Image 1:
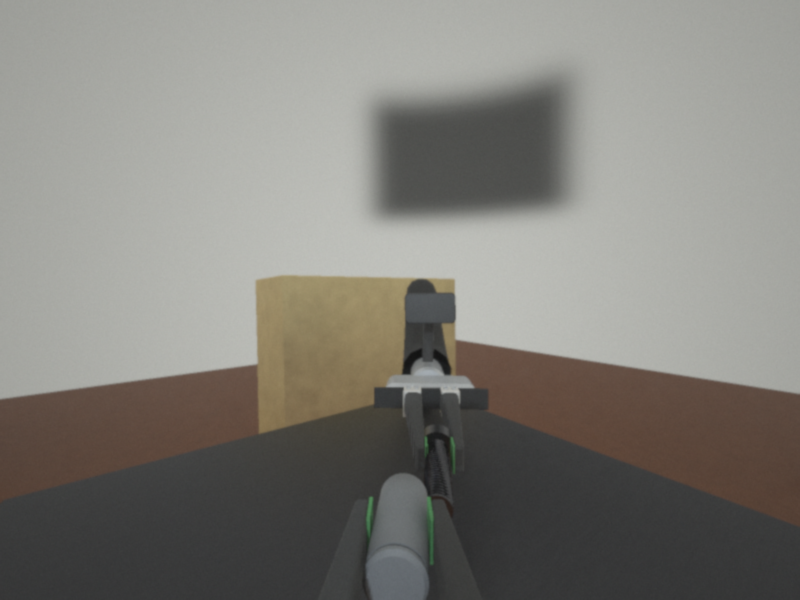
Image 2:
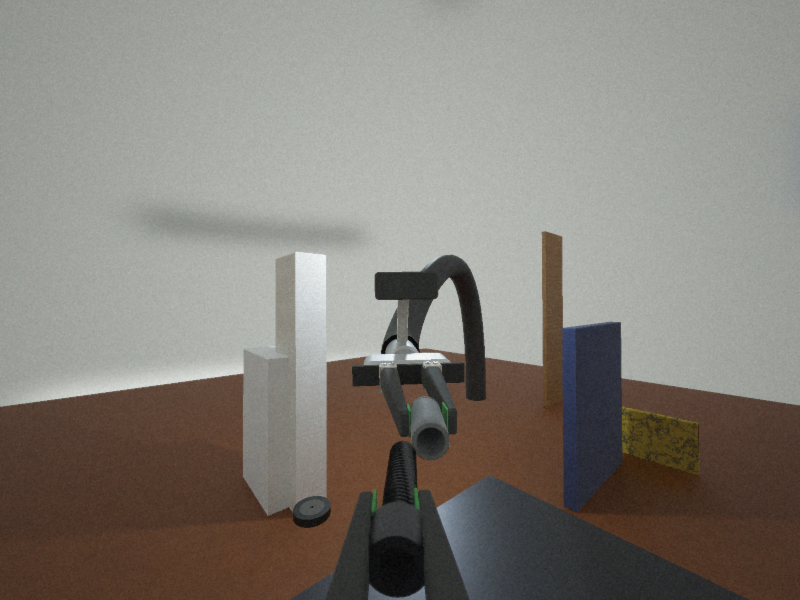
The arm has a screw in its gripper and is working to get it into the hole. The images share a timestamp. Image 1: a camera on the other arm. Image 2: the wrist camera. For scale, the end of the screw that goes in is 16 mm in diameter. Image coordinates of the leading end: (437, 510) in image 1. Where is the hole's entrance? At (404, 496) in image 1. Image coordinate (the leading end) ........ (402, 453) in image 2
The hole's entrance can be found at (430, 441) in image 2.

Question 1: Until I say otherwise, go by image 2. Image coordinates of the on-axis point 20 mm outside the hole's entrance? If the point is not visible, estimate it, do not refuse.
(434, 459)
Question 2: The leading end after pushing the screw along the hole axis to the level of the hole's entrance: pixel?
(402, 452)
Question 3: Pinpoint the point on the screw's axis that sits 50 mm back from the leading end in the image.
(399, 512)
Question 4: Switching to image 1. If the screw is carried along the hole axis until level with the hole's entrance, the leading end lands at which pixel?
(437, 511)
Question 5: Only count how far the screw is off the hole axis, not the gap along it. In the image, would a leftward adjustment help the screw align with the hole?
Yes
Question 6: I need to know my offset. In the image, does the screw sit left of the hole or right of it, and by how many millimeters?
Right of it, 16.6 mm
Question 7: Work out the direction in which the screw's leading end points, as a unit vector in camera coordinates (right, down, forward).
[-0.11, 0.00, -0.99]
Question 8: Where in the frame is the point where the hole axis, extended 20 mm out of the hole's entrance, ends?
(406, 473)
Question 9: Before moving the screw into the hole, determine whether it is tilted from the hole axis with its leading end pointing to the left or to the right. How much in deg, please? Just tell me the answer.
left, 2°
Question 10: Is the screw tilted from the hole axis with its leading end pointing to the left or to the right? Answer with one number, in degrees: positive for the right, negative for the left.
-2
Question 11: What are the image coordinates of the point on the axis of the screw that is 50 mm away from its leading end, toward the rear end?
(437, 458)
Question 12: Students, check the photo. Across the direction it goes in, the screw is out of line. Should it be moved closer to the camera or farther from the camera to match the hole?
Closer
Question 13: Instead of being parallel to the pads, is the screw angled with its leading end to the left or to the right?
left
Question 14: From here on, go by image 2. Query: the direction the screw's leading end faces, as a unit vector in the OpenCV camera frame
[0.04, -0.02, 1.00]
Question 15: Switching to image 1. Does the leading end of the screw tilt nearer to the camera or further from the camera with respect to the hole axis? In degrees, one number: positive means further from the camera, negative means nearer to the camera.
0
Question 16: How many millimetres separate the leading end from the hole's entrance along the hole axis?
0.4 mm
